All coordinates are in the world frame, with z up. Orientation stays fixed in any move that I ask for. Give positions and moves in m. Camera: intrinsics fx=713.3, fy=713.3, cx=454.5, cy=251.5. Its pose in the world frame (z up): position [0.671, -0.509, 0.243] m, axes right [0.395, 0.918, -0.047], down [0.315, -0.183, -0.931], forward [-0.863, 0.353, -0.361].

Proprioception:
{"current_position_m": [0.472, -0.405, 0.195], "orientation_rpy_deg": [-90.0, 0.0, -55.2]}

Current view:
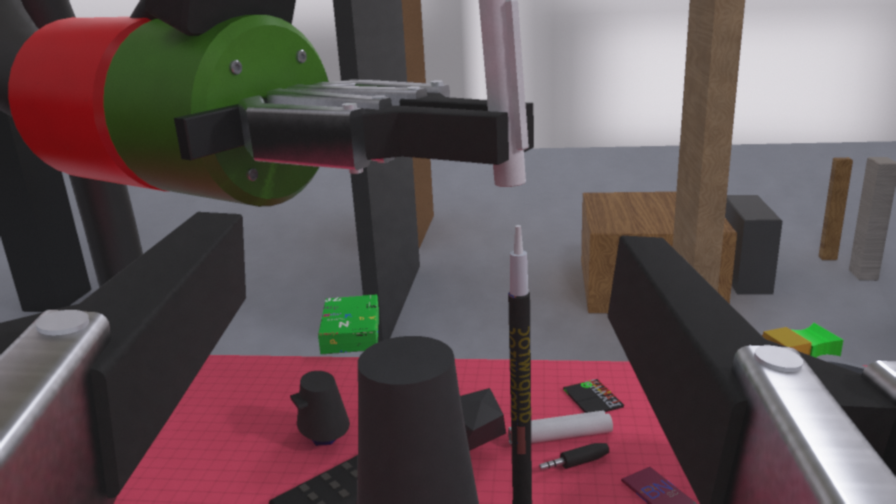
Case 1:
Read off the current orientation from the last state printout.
[-90.0, 0.0, -55.2]

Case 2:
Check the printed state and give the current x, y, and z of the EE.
[0.472, -0.405, 0.195]

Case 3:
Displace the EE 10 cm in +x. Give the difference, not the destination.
[0.100, 0.000, 0.000]

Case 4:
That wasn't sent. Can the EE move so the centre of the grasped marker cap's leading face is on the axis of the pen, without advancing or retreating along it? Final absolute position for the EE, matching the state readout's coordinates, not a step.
[0.481, -0.407, 0.195]
